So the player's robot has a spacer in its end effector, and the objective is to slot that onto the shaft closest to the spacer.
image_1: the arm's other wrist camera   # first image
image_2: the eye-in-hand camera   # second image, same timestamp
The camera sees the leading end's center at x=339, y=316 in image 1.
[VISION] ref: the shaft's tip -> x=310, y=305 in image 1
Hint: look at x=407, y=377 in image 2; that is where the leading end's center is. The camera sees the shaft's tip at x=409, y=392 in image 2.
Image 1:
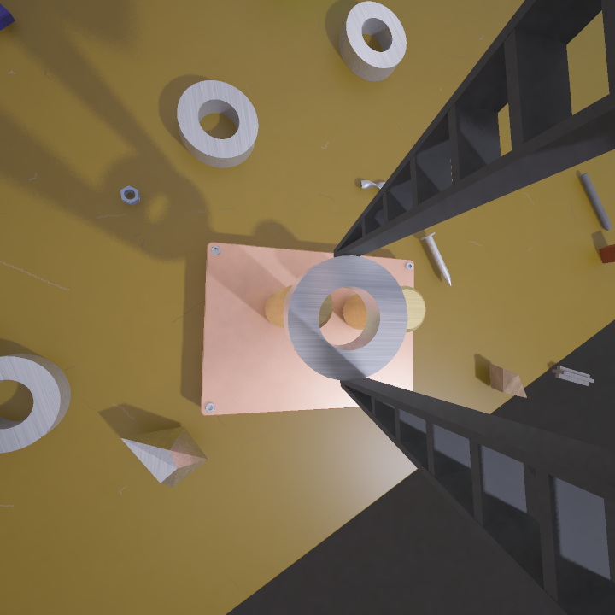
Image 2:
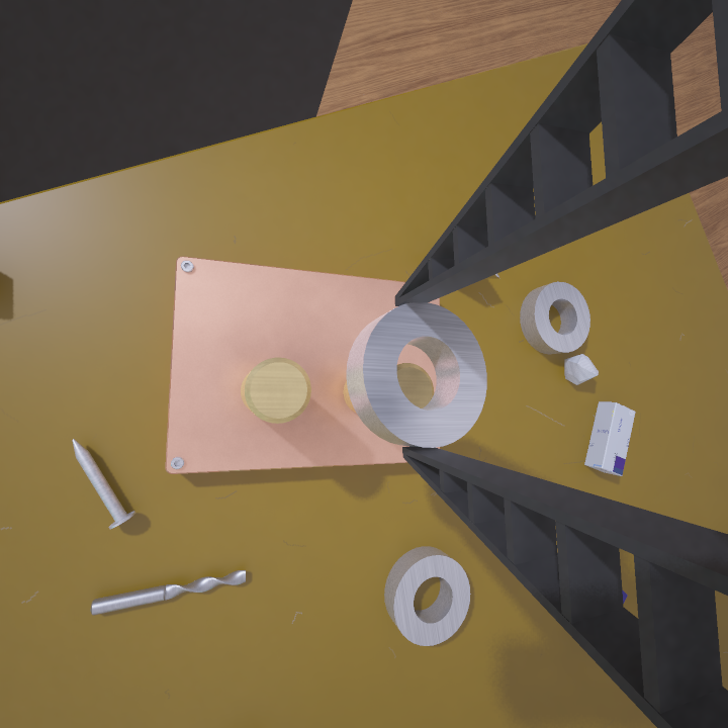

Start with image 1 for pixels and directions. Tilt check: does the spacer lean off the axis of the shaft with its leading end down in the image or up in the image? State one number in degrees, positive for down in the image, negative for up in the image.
-4

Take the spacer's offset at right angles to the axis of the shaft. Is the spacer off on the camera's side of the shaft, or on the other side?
the other side

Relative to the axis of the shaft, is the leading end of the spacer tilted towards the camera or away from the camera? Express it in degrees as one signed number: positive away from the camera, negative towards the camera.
6

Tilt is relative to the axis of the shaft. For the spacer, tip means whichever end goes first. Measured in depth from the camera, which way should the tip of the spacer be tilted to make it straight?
Toward the camera

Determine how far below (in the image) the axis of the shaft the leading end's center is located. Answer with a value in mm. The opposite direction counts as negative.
6.2

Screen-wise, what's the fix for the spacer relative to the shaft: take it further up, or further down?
Take it further up on the screen.
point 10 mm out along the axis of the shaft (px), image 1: x=316, y=304
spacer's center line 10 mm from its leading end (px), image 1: x=346, y=317
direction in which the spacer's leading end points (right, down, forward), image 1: [-0.19, -0.04, 0.98]
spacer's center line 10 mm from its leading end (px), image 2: x=422, y=374
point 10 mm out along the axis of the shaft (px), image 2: x=420, y=392
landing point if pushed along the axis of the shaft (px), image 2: x=391, y=379
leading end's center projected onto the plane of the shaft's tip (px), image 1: x=326, y=316

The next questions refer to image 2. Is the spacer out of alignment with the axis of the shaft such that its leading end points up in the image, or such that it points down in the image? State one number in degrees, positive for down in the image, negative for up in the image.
4
